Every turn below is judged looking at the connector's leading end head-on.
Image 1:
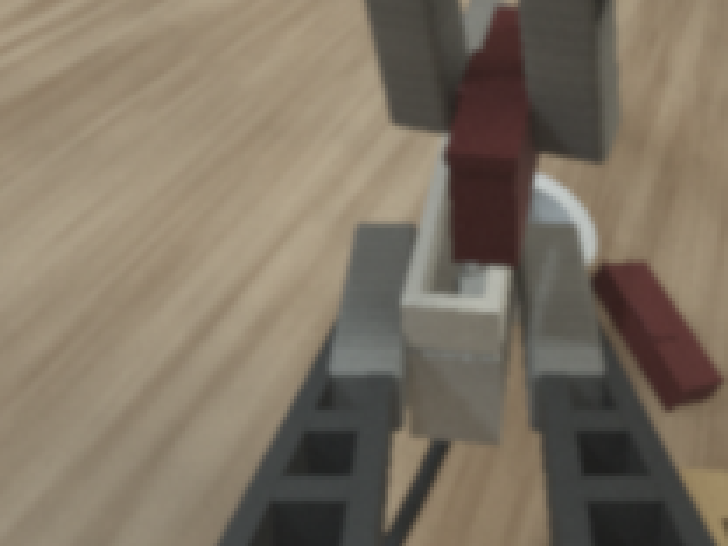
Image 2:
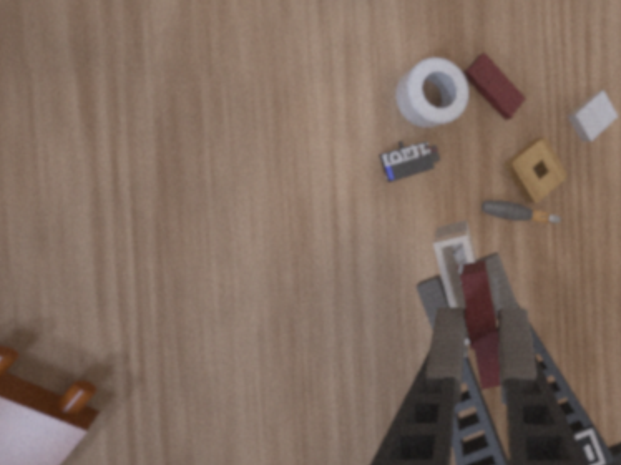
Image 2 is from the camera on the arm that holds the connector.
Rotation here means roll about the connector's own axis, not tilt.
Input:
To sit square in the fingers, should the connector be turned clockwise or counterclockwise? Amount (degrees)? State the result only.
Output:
counterclockwise, 11 degrees
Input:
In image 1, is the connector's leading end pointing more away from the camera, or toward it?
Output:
away
